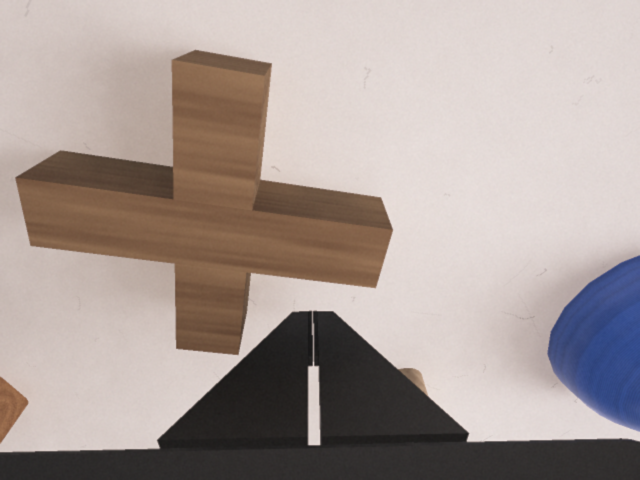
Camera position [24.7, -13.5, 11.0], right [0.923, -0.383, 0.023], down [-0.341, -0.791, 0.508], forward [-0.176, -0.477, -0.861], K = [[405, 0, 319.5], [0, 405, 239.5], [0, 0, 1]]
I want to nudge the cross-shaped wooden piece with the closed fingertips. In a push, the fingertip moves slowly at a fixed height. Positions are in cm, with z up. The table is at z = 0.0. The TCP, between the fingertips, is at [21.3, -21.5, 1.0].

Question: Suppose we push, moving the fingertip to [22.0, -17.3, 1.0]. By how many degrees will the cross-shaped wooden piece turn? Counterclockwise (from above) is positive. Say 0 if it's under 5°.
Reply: 23

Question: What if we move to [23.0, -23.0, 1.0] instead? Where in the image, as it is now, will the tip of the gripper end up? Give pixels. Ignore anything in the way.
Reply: [378, 332]
